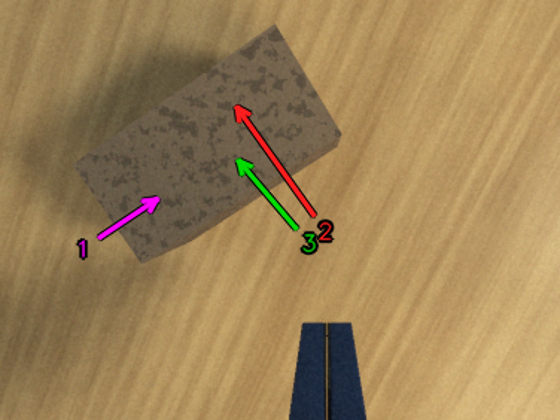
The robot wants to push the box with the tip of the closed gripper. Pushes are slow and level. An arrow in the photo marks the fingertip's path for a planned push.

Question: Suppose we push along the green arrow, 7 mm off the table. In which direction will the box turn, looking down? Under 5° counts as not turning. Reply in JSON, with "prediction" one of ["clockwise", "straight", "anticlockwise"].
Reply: {"prediction": "straight"}
